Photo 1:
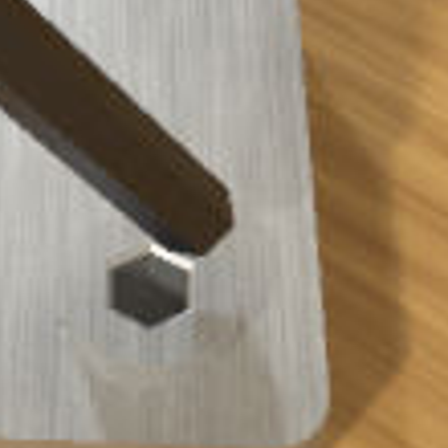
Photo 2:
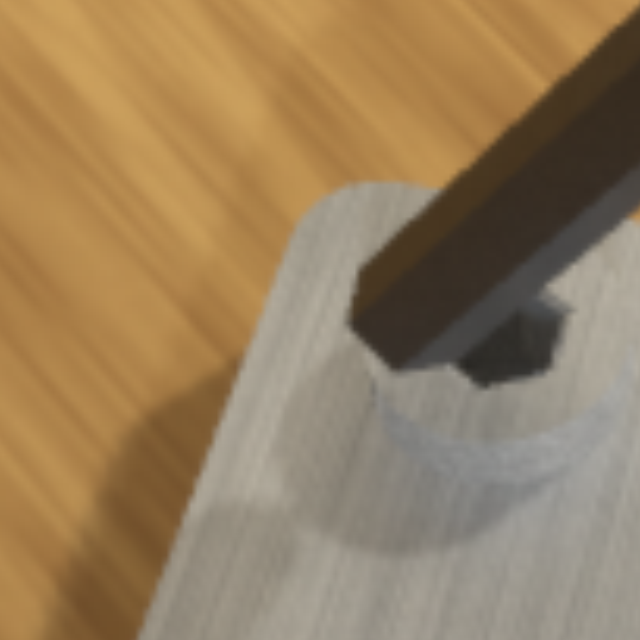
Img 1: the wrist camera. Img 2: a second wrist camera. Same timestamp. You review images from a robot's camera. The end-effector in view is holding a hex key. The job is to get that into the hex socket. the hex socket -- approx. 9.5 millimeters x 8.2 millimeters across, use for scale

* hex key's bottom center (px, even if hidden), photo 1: (200, 222)
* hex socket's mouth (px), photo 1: (150, 286)
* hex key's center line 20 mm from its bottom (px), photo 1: (97, 131)
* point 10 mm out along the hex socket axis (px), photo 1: (151, 236)
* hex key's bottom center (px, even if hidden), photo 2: (402, 319)
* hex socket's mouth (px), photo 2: (498, 329)
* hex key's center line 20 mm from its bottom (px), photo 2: (541, 197)
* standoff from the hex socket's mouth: 6.1 mm
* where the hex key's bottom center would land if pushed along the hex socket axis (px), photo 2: (410, 366)
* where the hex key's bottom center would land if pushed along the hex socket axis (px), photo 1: (198, 253)
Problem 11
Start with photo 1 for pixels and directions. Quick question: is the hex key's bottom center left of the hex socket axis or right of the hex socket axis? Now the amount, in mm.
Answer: 4.9 mm right
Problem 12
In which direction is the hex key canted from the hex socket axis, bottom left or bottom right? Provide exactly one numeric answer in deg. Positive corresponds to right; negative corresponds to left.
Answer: 31
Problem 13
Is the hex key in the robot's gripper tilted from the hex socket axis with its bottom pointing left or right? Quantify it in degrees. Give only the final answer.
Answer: 31 degrees right
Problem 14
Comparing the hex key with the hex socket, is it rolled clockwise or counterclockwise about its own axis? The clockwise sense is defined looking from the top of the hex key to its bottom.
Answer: counterclockwise
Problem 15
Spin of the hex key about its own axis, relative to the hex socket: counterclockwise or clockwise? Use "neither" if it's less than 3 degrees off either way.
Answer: counterclockwise
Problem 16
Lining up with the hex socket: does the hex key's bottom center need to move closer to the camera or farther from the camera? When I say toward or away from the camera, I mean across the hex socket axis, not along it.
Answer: closer
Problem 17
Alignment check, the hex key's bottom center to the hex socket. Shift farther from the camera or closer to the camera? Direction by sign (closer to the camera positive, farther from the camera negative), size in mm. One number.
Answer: 4.5
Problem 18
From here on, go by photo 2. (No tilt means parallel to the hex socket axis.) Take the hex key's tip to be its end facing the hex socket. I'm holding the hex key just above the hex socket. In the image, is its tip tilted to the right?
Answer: No
